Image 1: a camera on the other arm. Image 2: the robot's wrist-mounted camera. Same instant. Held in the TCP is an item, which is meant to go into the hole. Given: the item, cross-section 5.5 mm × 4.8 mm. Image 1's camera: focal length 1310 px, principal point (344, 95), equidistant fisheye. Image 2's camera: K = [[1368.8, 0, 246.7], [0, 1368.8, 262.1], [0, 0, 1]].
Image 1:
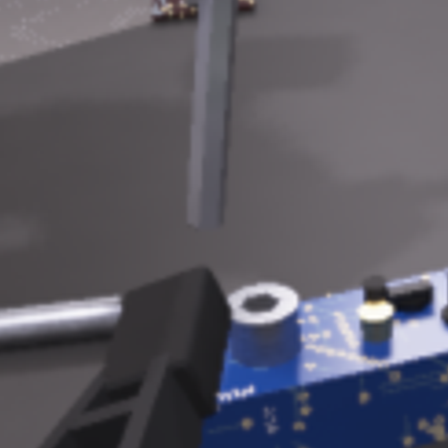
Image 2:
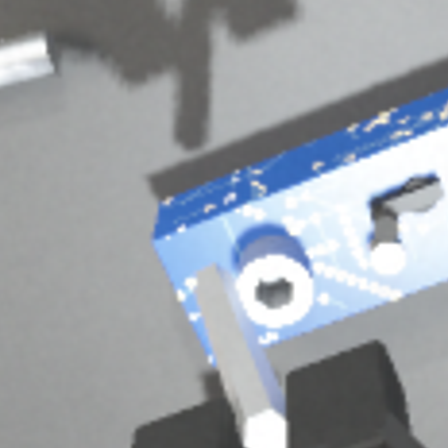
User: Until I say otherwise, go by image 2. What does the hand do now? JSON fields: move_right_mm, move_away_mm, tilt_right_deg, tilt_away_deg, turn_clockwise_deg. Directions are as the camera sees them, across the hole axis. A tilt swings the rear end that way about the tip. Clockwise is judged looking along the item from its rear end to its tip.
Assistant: {"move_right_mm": 8.5, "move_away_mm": 5.5, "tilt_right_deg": -9, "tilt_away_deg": 8, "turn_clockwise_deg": 0}
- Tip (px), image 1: (205, 224)
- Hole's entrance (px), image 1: (260, 303)
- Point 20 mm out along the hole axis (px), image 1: (243, 177)
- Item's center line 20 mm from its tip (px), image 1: (213, 92)
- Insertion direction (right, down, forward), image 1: [0.08, 0.92, 0.37]
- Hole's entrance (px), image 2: (274, 291)
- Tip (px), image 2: (212, 281)
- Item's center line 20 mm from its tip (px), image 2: (231, 332)
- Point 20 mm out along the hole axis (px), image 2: (274, 359)
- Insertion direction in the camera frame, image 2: [0.02, -0.41, 0.91]
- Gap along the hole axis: 9.7 mm
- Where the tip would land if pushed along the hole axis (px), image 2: (215, 252)
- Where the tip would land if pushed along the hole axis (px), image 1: (213, 282)
